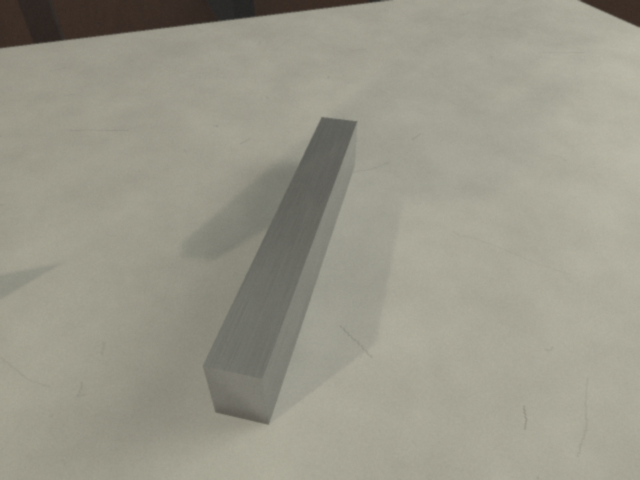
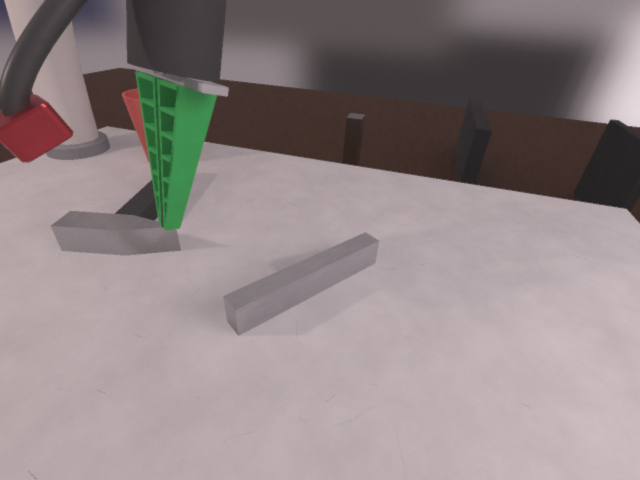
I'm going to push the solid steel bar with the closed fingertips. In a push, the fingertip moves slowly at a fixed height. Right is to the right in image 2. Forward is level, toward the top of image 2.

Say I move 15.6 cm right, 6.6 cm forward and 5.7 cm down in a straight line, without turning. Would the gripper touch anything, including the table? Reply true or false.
true
